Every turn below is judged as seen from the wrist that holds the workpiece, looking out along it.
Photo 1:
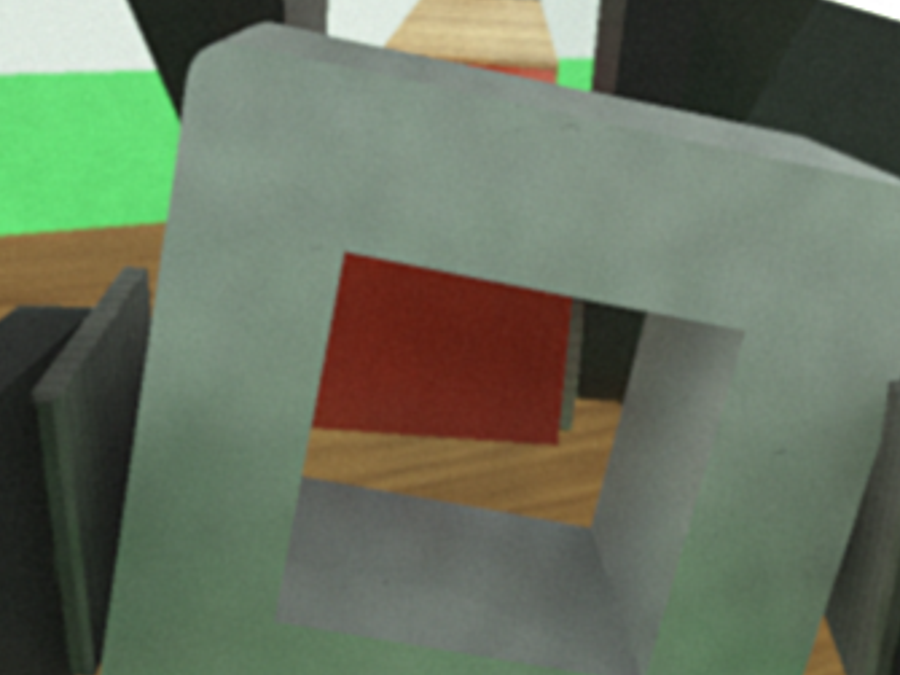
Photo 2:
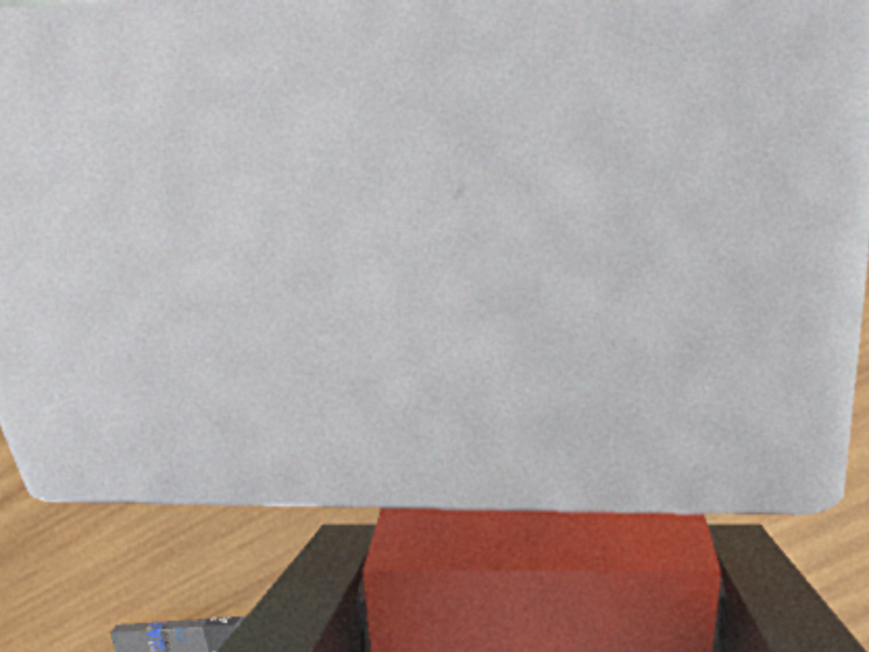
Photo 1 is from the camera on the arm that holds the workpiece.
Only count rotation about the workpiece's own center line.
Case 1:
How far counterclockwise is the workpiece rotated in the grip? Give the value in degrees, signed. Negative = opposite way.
-10
